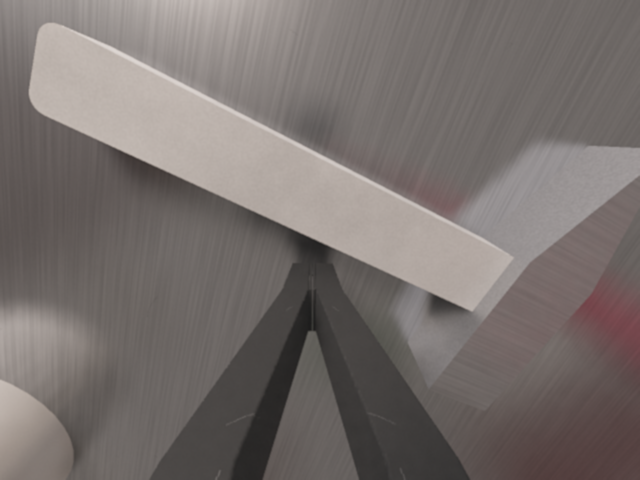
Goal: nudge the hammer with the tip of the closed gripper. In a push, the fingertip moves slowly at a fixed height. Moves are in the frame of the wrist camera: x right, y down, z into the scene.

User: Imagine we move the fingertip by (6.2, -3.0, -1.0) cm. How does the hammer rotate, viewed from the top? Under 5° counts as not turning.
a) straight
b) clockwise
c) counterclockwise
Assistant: b
